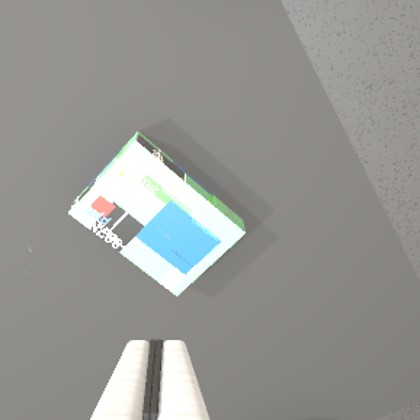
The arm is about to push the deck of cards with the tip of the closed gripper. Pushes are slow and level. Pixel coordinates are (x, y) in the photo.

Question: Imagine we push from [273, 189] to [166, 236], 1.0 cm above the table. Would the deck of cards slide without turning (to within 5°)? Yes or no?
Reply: No
